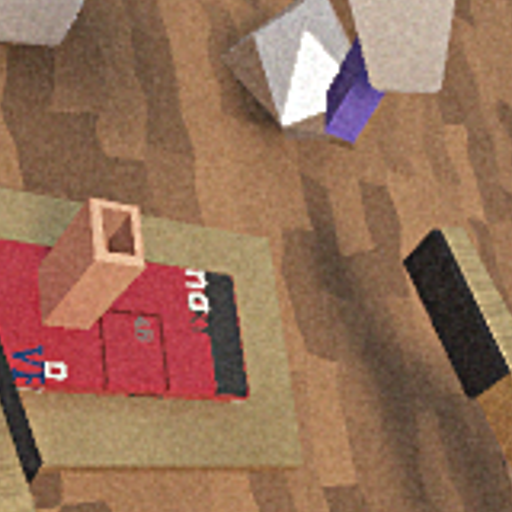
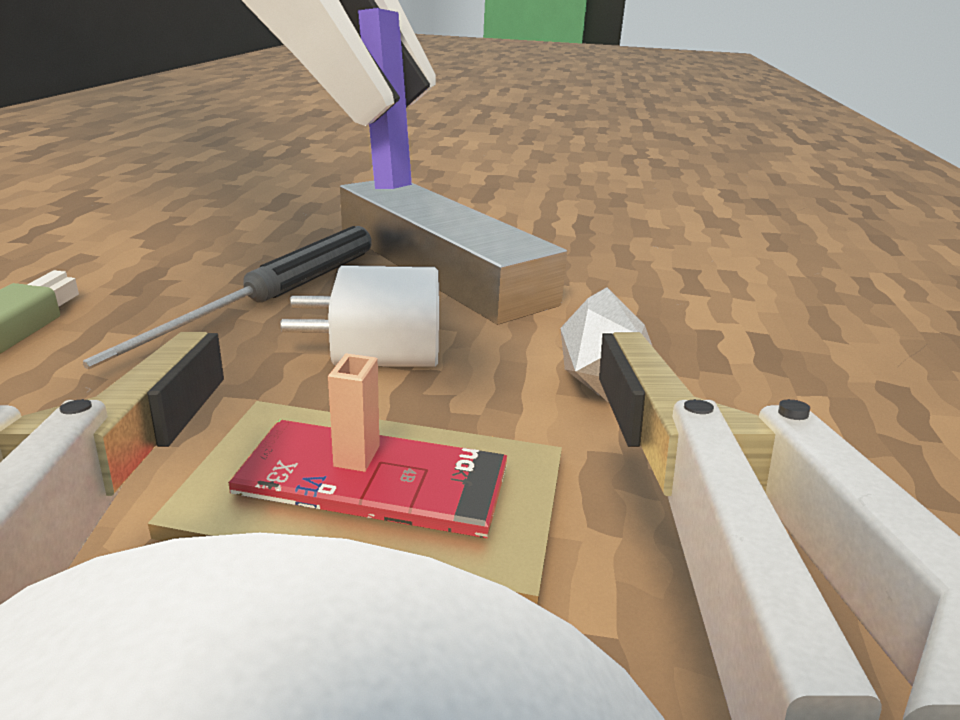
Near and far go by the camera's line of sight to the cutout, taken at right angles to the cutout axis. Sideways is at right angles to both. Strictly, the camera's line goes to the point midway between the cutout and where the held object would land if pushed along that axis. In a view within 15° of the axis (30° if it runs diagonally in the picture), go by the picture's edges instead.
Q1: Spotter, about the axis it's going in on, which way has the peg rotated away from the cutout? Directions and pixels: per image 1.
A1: Clockwise
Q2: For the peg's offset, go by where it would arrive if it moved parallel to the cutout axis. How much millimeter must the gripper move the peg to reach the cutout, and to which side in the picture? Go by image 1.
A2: 11.9 mm to the left
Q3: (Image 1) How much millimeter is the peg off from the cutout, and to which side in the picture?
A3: 11.9 mm to the right
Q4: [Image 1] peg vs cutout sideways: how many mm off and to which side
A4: 11.9 mm, right
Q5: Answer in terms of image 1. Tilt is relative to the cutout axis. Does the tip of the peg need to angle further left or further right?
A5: Further left
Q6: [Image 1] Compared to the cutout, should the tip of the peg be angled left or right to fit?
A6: Left.
